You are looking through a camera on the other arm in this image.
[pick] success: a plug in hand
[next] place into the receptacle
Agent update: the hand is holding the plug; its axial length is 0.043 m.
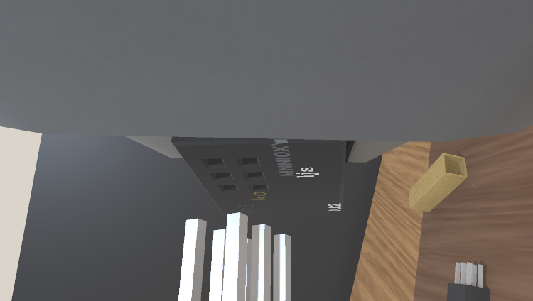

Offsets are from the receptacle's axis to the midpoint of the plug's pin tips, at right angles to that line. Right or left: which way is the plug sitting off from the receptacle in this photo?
right
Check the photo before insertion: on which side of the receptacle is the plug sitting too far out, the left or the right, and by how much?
The right, 1.6 mm
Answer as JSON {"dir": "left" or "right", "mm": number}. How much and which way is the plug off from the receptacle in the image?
{"dir": "right", "mm": 1.6}
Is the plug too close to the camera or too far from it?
Too close
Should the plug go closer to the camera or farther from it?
Farther
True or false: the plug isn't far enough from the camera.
True
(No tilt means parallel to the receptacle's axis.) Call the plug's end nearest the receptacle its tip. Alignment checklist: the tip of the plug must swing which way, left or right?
right
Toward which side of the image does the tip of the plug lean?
Left
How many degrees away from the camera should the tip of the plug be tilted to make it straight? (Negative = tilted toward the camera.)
1.9°
